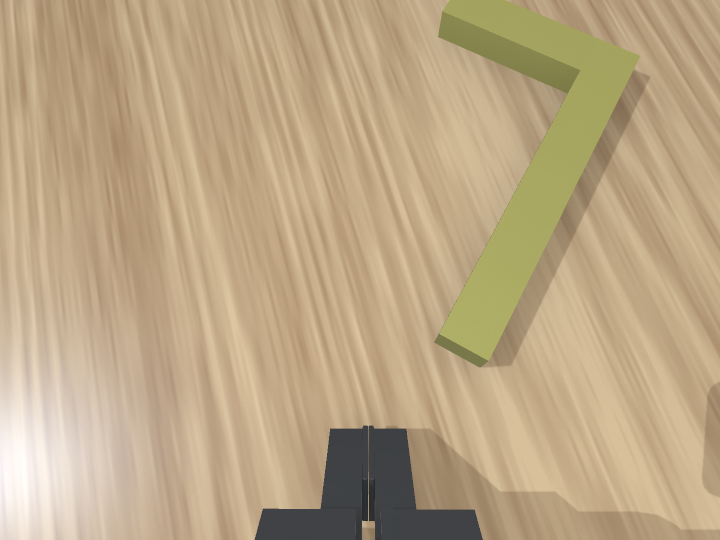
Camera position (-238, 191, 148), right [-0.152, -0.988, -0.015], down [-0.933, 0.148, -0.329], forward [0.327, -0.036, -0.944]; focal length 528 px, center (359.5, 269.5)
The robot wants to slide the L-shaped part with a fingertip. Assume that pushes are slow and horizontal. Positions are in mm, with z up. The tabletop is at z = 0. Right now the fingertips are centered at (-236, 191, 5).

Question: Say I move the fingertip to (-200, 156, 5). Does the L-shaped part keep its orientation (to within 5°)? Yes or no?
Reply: Yes

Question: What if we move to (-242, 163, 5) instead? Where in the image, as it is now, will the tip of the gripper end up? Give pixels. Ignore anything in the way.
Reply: (480, 450)

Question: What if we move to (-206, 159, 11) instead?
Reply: (467, 308)
